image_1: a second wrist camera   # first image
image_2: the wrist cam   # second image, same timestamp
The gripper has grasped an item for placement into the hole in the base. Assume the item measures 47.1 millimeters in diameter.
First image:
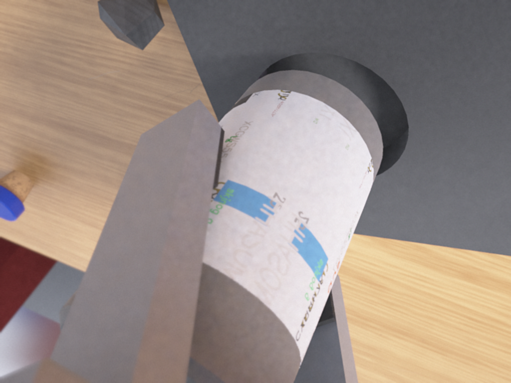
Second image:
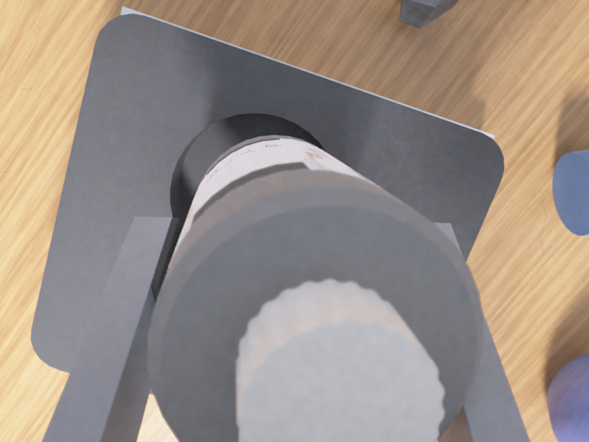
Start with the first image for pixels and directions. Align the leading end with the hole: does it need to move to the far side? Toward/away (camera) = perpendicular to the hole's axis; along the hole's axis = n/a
Yes
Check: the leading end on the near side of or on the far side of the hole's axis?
Near side
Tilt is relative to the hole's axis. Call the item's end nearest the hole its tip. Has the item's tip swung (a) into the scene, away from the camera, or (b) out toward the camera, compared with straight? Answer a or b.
a
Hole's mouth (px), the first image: [324, 125]
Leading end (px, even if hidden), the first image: [308, 136]
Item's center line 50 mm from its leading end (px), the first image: [235, 256]
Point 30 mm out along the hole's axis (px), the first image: [295, 188]
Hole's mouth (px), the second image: [255, 200]
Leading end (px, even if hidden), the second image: [274, 214]
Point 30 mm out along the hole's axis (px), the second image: [251, 223]
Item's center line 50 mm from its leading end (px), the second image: [294, 273]
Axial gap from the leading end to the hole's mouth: 13 mm
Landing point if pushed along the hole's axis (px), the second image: [274, 205]
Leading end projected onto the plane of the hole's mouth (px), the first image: [320, 110]
